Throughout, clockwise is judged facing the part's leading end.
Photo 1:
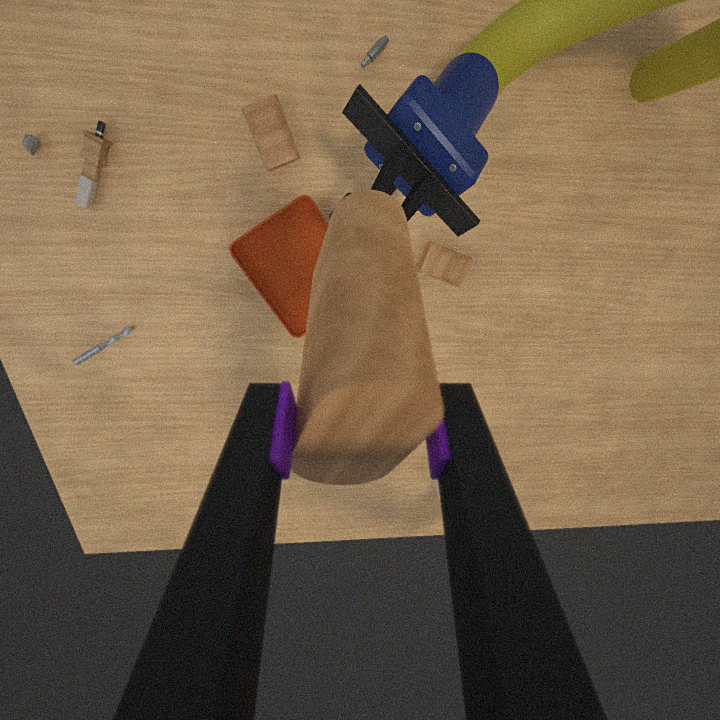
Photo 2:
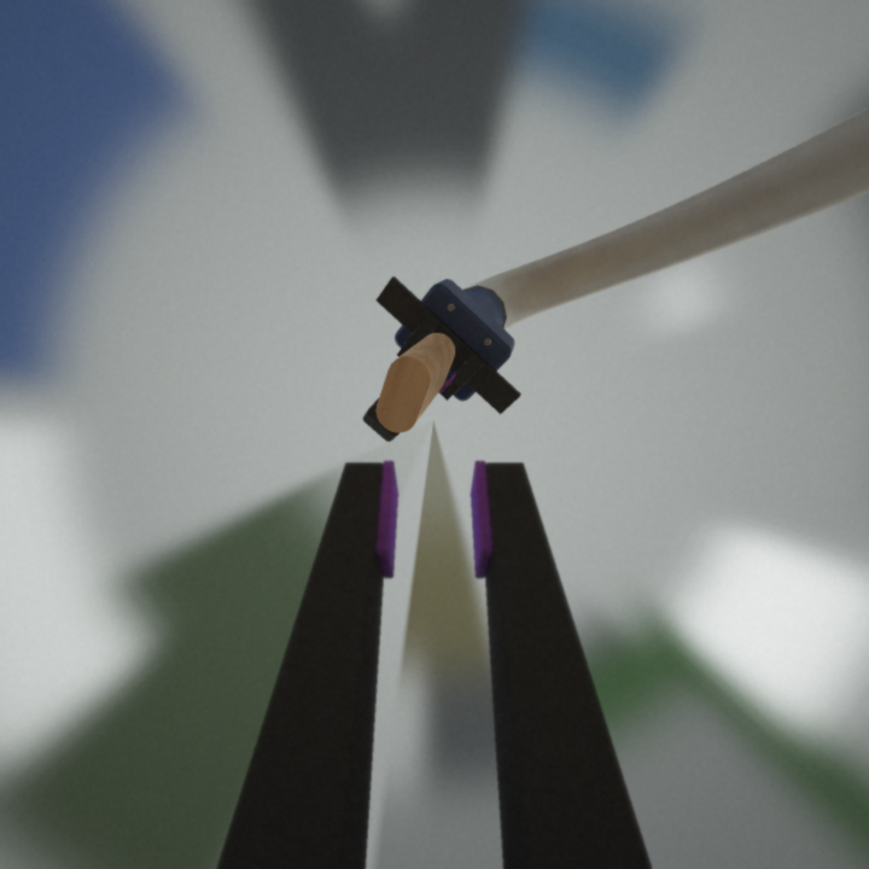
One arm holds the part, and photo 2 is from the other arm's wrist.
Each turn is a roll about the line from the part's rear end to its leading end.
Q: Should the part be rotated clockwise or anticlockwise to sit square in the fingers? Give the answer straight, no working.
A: clockwise
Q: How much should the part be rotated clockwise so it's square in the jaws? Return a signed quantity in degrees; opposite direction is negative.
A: 19.9
